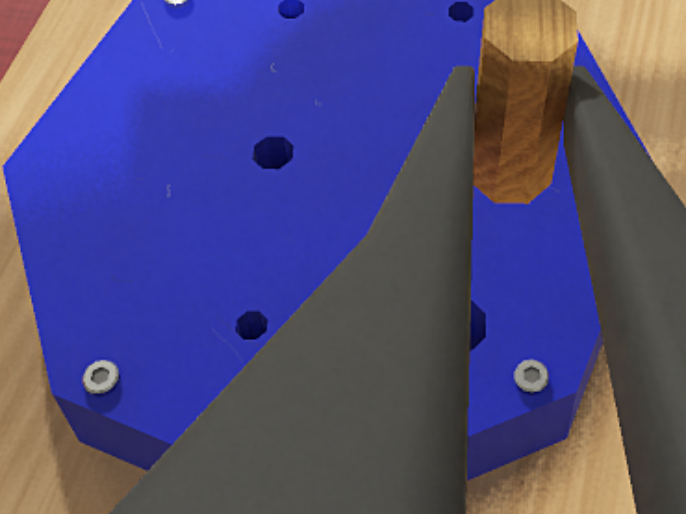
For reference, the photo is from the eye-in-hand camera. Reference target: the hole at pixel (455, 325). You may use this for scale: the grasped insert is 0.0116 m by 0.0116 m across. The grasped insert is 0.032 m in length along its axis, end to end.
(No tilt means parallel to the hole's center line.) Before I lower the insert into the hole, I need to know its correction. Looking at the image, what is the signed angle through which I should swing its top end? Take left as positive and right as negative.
2°

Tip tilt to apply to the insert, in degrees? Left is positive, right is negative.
-2°

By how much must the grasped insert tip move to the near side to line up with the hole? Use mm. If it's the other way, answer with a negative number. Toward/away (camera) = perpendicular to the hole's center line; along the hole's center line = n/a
-12

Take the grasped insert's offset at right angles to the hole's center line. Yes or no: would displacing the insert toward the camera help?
No

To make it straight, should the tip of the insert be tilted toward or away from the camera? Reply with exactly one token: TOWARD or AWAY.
AWAY

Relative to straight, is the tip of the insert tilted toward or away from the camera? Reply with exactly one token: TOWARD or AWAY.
TOWARD
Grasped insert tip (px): (510, 168)
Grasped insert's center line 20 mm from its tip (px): (522, 83)
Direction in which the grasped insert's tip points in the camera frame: [-0.11, 0.66, 0.75]
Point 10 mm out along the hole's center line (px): (456, 302)
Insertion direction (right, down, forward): [-0.07, 0.63, 0.77]
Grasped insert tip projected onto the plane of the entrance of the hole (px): (491, 386)
